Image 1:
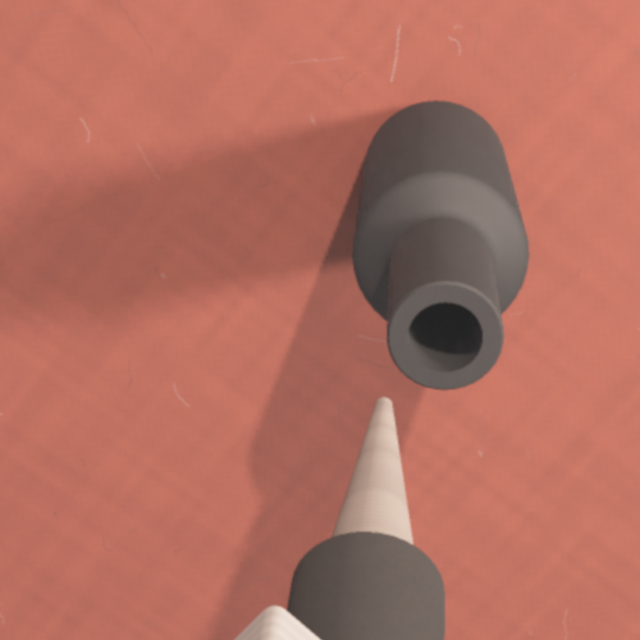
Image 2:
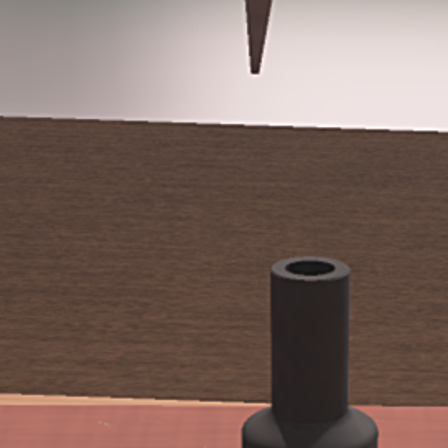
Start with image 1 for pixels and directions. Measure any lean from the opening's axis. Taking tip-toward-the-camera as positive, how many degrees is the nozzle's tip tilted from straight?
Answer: 8 degrees
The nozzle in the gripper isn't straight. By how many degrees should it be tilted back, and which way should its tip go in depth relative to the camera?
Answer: 8°, tip away from the camera
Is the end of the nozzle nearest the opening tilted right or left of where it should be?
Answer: right
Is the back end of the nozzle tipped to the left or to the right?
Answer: left
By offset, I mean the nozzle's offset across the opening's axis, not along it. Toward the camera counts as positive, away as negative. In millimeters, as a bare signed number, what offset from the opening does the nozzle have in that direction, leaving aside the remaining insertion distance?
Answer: 8.5
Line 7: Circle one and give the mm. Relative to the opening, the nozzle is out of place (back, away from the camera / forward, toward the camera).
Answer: Forward, toward the camera, 8.5 mm
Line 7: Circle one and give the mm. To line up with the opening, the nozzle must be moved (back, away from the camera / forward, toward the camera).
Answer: Back, away from the camera, 8.5 mm
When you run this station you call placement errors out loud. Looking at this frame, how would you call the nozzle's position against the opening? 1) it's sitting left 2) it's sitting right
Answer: 1
